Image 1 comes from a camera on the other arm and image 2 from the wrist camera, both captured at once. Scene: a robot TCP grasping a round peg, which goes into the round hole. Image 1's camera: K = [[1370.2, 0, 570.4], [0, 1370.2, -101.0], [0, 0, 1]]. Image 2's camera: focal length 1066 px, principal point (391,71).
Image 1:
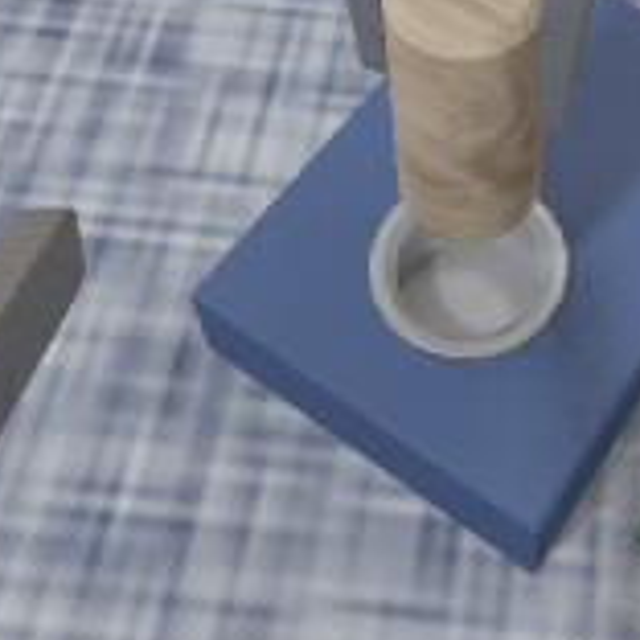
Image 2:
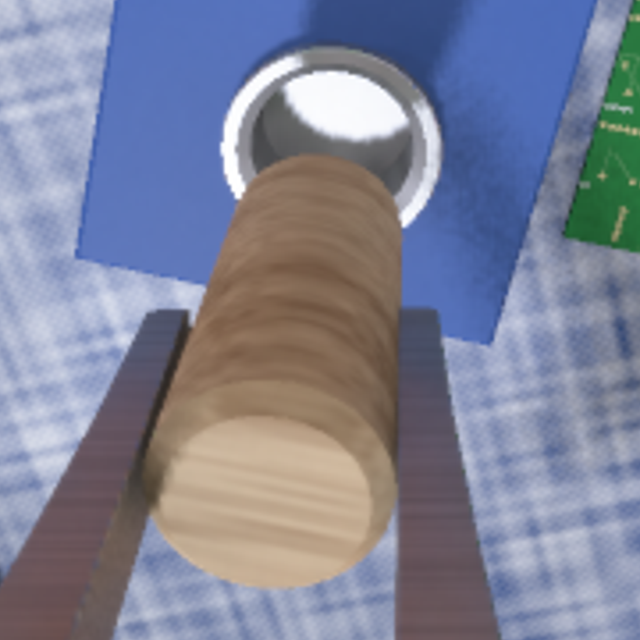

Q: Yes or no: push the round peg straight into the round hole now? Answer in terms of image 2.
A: Yes. It's lined up and straight, so guide it straight in.
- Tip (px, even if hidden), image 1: (469,186)
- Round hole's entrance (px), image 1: (469,260)
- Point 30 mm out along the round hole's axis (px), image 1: (469,166)
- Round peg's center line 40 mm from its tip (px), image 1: (466,31)
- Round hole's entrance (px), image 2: (331,154)
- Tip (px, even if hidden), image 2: (318,225)
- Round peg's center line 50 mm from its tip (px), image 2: (267,497)
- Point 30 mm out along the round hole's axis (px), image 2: (315,250)
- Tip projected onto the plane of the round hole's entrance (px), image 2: (331,152)
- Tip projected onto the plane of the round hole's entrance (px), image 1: (469,259)
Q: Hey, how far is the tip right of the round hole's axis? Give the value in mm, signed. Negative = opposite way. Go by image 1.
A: 0.1
